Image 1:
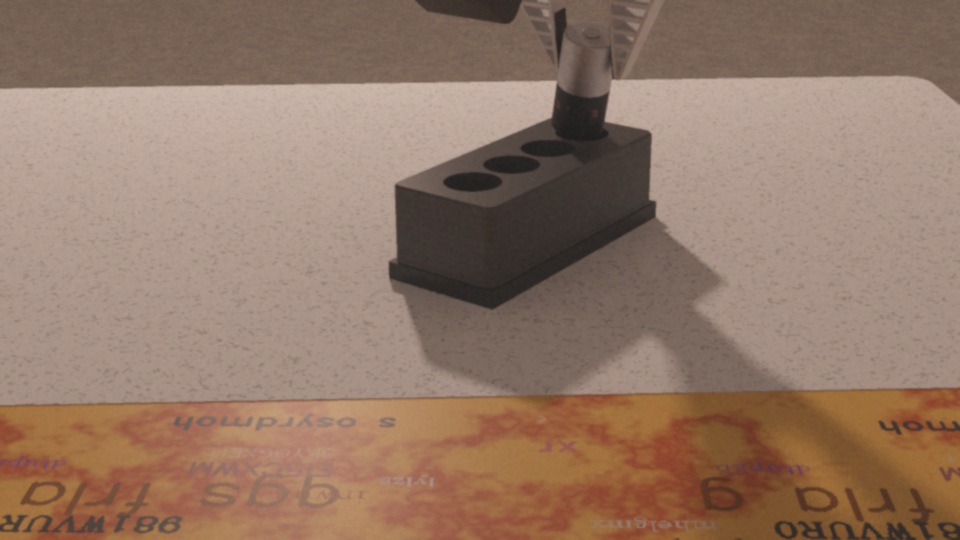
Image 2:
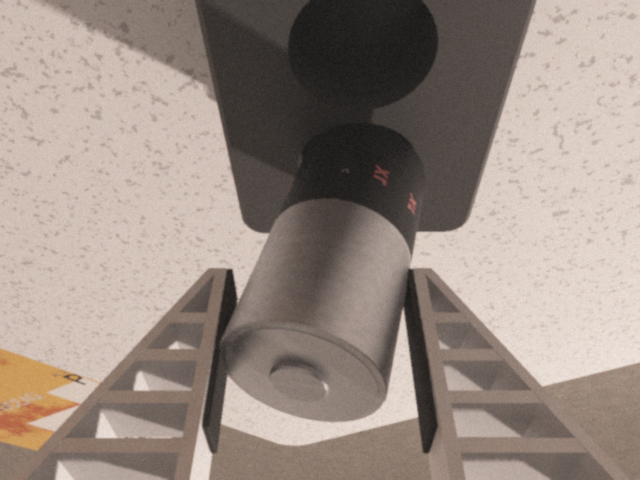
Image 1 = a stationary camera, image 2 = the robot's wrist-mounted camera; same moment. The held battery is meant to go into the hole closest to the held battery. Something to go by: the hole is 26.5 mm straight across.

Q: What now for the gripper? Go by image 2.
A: Tilt the held battery's tail end 12.9° right and 9.7° away from the camera, pivoting on its tip. Shift the held battery 1 mm left and 3 mm away from the camera. Then slide it straight in.

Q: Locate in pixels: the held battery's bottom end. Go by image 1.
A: (577, 125)

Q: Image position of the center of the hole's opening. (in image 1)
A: (581, 133)

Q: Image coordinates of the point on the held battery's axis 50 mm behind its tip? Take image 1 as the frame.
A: (591, 34)

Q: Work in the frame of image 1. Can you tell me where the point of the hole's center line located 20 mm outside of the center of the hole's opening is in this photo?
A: (582, 93)

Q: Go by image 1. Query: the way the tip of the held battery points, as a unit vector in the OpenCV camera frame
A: [-0.09, 0.78, 0.61]

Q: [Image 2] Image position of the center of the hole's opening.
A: (357, 169)

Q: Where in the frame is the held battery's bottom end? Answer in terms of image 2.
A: (363, 175)

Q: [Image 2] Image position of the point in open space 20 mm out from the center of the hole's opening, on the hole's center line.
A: (360, 242)

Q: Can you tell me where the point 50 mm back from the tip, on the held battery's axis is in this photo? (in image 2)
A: (300, 378)

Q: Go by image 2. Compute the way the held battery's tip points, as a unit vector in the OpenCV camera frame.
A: [0.24, -0.68, 0.69]

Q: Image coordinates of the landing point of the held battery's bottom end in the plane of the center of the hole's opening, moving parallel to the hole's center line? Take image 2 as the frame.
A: (362, 160)

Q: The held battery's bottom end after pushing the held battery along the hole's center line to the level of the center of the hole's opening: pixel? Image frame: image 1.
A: (577, 134)

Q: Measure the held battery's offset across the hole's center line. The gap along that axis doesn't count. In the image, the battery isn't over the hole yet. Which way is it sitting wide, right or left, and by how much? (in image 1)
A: Left, 2 mm
